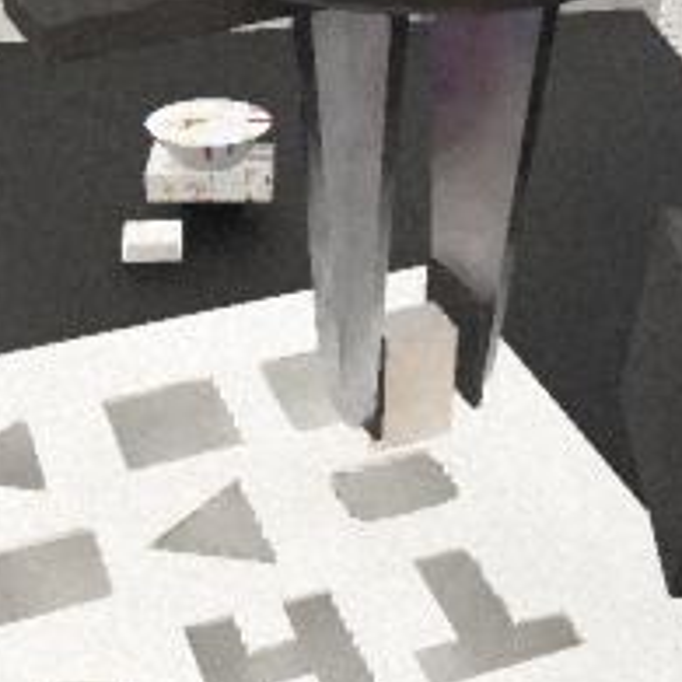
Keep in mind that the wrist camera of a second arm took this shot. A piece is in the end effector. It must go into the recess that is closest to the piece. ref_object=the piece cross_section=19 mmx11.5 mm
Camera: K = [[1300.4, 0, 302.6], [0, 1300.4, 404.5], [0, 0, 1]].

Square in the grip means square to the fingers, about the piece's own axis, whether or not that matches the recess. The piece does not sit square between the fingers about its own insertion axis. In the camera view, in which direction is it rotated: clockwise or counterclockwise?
Clockwise
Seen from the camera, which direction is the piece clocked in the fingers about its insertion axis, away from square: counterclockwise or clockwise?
clockwise
